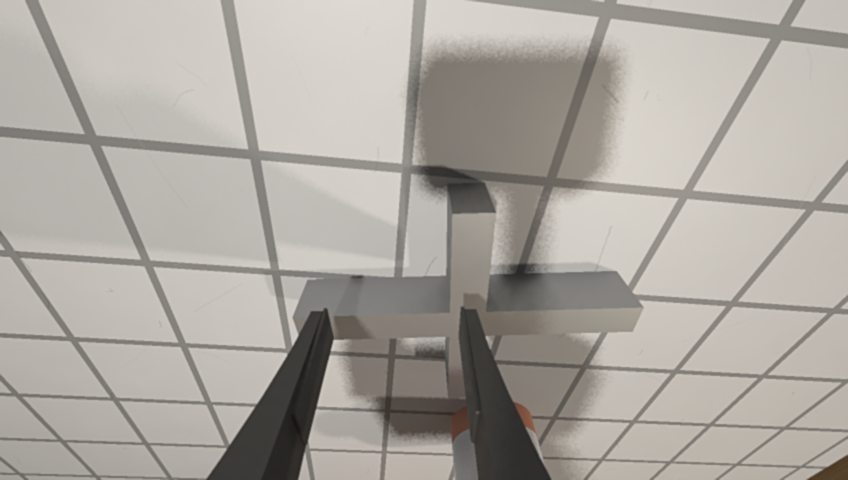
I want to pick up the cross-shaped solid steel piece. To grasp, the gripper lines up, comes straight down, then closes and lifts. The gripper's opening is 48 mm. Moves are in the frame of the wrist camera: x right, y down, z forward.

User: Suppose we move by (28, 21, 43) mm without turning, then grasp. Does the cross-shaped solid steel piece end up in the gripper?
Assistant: Yes

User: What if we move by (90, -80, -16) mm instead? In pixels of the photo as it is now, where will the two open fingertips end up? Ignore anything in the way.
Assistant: (593, 92) and (737, 91)

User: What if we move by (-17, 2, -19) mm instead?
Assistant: (262, 343) and (412, 341)

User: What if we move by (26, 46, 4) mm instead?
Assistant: (400, 441) and (524, 439)
